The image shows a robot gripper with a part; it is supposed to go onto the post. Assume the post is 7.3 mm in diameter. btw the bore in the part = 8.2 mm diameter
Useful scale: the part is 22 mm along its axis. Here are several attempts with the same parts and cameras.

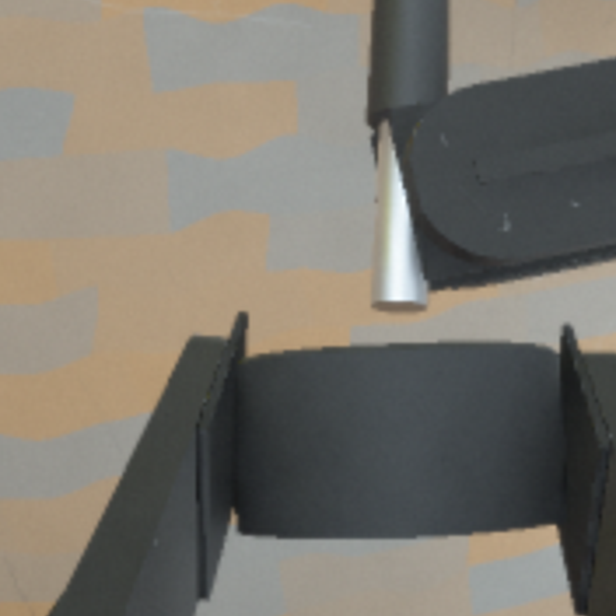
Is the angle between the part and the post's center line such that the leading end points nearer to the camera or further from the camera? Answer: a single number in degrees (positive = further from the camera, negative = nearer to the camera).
-5

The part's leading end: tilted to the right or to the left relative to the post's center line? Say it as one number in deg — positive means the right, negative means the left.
-5

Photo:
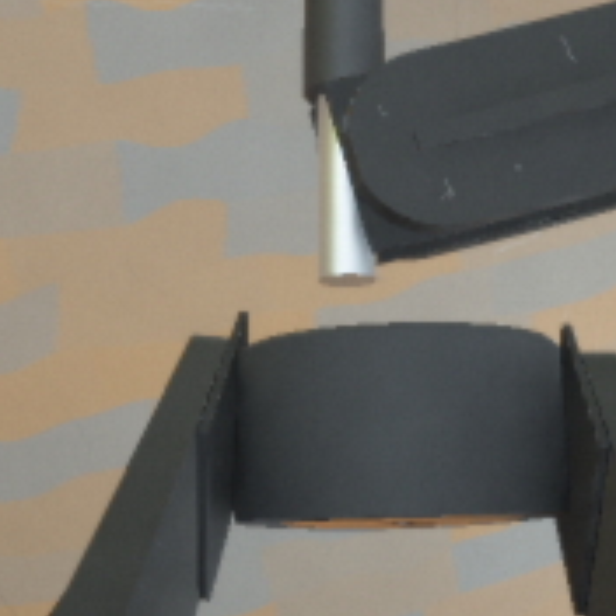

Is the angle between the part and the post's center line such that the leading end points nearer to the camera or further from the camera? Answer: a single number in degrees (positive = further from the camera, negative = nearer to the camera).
0

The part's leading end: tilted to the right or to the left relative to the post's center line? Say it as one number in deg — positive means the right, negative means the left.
0

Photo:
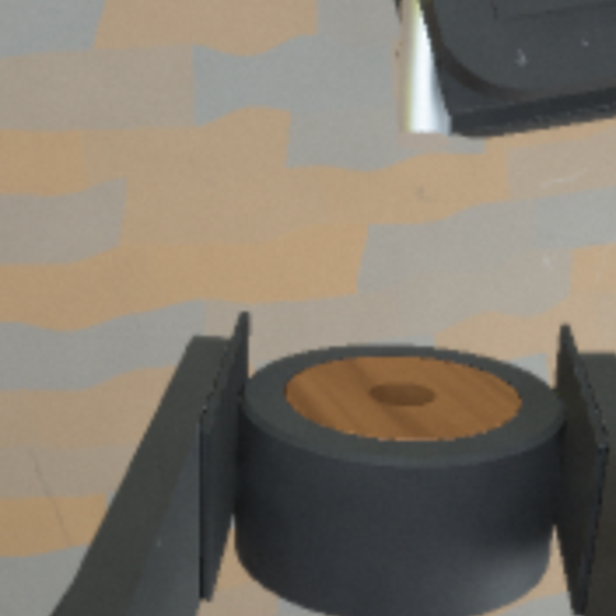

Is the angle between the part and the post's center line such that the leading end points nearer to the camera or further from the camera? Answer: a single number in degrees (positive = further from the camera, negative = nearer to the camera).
-31

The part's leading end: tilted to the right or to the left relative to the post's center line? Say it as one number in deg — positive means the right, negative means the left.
1

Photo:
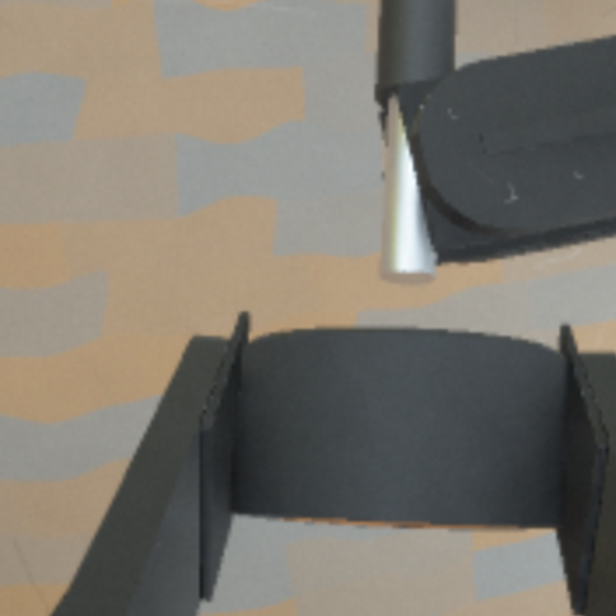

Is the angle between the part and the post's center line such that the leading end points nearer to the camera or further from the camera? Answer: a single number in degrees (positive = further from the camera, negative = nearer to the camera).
-2

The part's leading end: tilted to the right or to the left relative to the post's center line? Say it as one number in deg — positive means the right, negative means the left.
0

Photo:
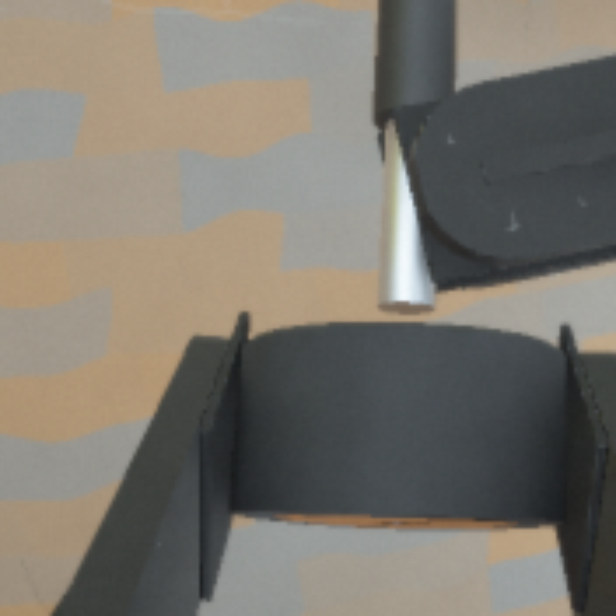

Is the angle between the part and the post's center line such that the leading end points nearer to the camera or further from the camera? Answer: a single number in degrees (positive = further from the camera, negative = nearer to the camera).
0

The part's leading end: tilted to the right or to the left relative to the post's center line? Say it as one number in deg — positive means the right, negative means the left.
0

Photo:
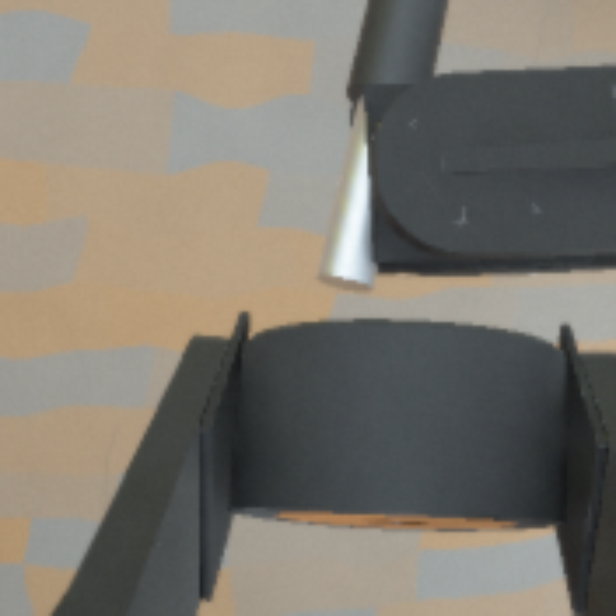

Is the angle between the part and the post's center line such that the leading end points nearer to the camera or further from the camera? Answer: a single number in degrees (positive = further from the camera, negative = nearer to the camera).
2

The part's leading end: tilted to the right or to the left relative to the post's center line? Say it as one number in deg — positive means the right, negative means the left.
-9

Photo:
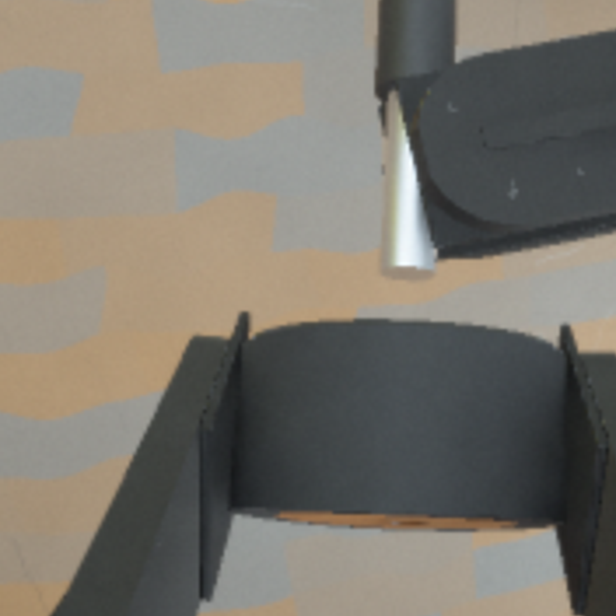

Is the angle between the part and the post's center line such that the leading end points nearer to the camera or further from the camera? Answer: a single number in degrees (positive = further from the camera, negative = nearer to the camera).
0

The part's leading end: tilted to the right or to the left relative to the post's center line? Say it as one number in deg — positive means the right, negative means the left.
0

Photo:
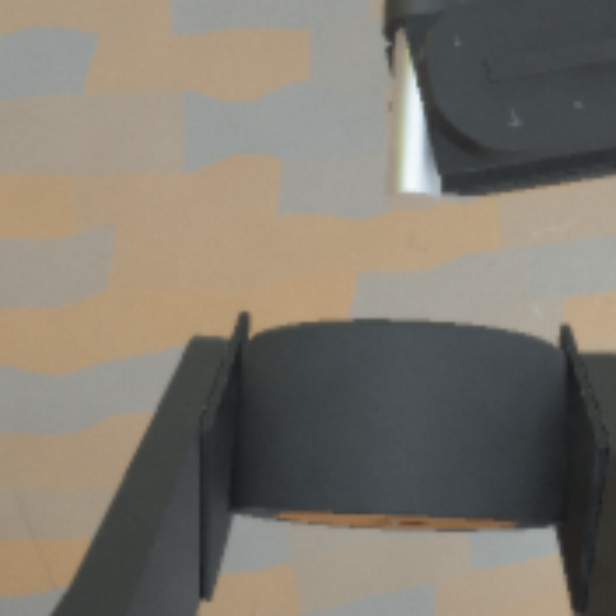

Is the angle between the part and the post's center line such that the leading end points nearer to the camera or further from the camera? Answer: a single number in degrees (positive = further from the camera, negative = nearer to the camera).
-1

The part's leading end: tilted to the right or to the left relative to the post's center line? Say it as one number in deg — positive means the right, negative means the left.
-1
